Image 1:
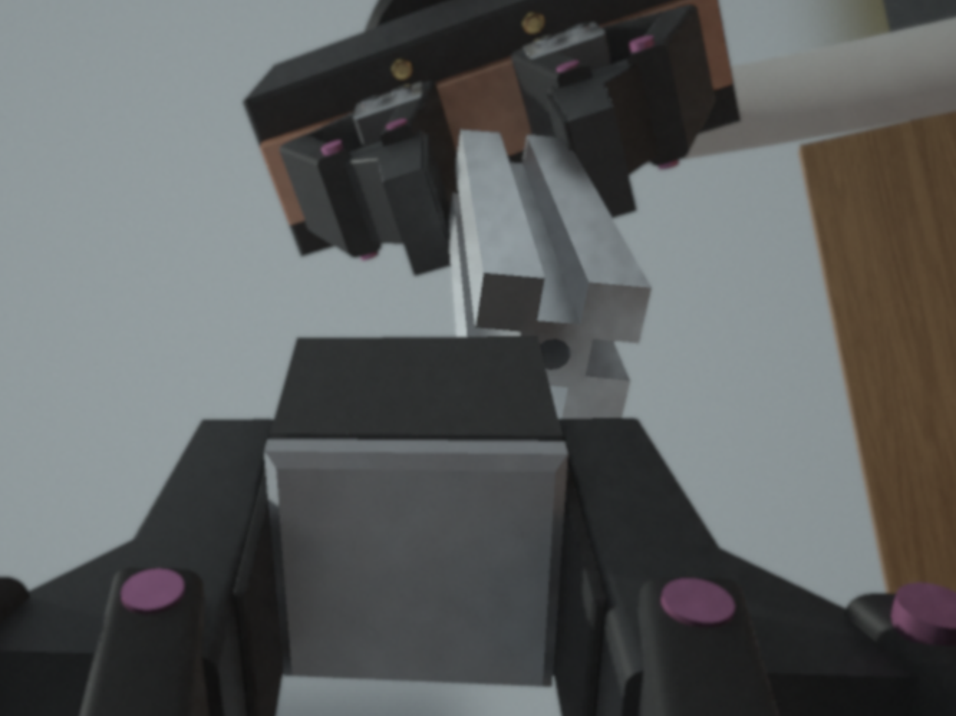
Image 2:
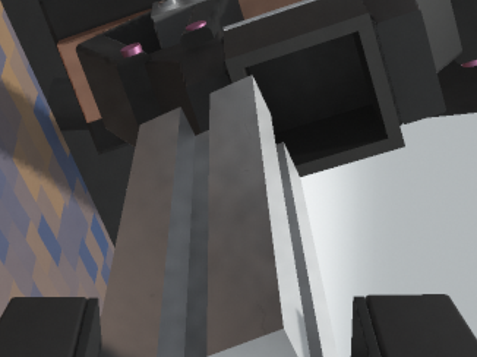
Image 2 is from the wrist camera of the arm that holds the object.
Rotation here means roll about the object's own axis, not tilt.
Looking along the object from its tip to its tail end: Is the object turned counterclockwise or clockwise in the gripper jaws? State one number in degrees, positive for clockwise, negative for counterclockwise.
+23

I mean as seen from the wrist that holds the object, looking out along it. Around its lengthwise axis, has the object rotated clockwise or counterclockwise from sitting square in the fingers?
counterclockwise
